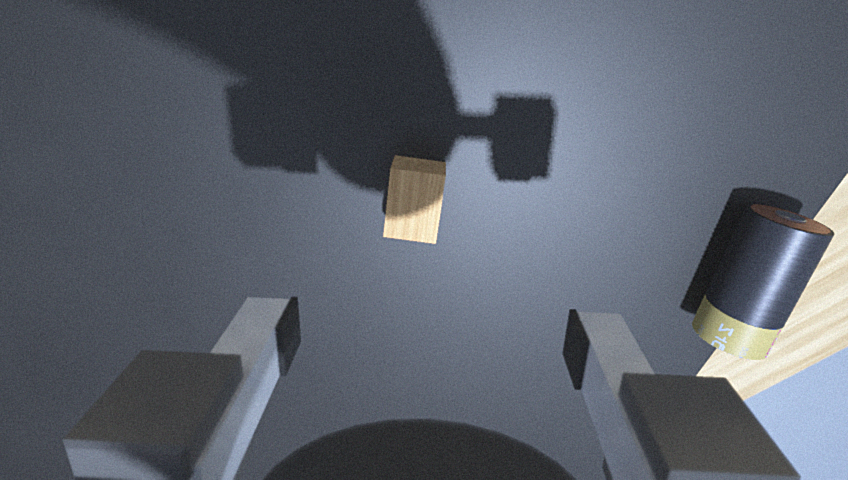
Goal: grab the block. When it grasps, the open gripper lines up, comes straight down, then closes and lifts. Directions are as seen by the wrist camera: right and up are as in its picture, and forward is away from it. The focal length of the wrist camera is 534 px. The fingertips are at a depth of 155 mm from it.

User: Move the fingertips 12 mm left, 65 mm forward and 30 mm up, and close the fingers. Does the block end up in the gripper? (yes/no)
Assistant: no
